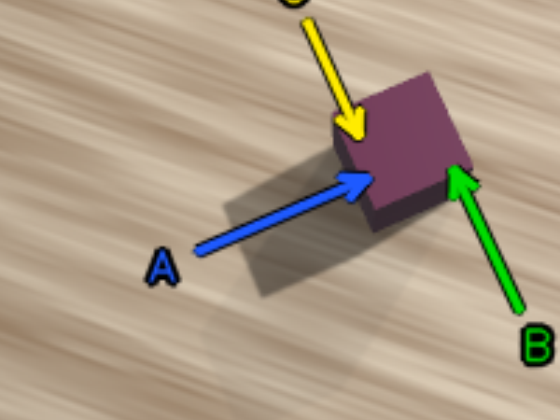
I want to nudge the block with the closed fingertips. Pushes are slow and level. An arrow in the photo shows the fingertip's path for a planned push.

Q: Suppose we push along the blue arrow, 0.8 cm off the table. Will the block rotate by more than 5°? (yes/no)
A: no

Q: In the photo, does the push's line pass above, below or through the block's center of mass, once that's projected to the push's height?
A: Through it

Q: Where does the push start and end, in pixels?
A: From [199, 251] to [366, 178]
